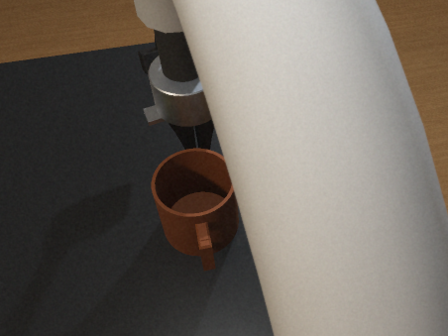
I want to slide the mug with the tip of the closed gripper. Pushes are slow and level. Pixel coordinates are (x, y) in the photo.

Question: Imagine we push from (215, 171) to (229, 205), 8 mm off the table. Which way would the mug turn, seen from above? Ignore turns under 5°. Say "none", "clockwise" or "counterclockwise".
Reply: clockwise
